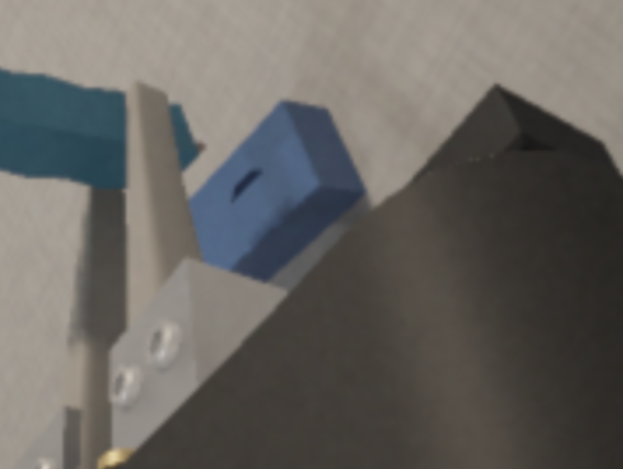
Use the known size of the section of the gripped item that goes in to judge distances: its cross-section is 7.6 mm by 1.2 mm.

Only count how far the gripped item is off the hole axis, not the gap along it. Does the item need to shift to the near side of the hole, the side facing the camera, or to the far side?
far
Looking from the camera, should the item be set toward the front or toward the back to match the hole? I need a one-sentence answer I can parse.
It should be set toward the back.
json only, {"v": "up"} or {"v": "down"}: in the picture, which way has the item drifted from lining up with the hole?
{"v": "up"}
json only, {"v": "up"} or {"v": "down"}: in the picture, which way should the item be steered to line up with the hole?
{"v": "down"}
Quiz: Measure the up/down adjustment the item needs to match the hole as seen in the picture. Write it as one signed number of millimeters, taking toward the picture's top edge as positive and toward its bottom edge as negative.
-3.5 mm
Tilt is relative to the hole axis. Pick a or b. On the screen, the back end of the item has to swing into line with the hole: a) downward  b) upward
a
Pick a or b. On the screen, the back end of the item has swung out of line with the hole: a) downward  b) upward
b
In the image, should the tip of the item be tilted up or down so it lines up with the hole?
up
